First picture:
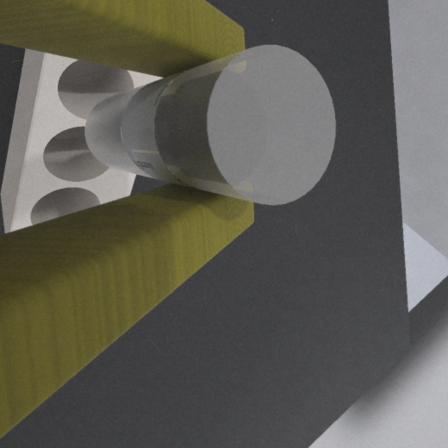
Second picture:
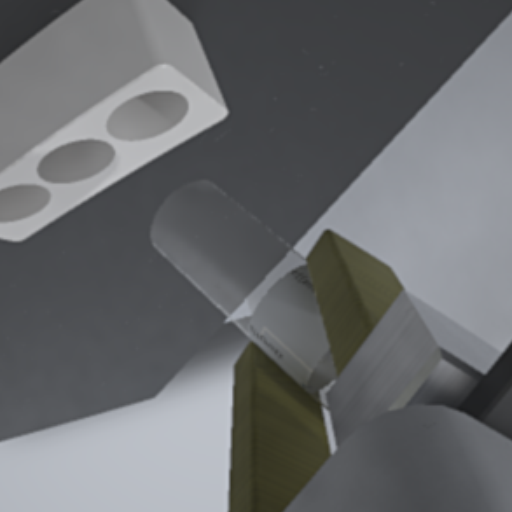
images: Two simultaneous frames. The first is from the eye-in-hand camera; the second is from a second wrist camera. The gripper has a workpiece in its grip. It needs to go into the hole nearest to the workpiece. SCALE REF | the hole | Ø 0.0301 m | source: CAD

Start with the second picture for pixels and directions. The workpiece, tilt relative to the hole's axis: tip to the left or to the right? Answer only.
Left

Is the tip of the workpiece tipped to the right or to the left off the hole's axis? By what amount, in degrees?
24.2 degrees left

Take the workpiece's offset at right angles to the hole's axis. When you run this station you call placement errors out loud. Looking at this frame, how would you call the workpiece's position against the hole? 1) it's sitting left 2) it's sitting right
2

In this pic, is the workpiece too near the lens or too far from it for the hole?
Too far

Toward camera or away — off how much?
1 mm away from the camera.

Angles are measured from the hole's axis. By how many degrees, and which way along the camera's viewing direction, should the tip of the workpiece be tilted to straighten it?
16.9° toward the camera
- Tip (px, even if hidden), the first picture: (126, 132)
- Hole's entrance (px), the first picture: (97, 89)
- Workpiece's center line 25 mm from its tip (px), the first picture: (149, 131)
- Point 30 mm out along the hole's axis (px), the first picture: (116, 121)
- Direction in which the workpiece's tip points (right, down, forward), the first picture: [-0.63, -0.04, 0.77]
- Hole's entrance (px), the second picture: (147, 116)
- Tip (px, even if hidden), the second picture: (183, 215)
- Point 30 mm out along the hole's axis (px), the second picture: (172, 189)
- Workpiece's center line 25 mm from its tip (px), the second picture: (233, 259)
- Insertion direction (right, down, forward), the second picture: [-0.33, -0.93, 0.19]
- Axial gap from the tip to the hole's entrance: 40 mm
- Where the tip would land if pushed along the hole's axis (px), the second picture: (150, 117)
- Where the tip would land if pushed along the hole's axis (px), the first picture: (101, 89)

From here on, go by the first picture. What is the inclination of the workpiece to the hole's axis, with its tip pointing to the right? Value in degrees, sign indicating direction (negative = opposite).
-13.7

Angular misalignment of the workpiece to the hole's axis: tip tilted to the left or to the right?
Left
